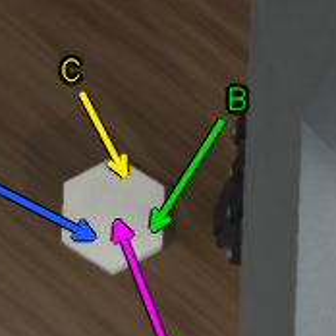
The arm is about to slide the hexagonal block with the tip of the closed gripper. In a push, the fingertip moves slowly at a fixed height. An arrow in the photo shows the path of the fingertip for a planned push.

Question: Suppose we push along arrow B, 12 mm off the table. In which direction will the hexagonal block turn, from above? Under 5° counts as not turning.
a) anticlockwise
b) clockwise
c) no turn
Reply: b

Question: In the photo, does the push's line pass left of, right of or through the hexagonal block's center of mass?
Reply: Right of it

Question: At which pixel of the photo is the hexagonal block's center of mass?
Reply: [113, 217]

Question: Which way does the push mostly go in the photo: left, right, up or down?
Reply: down
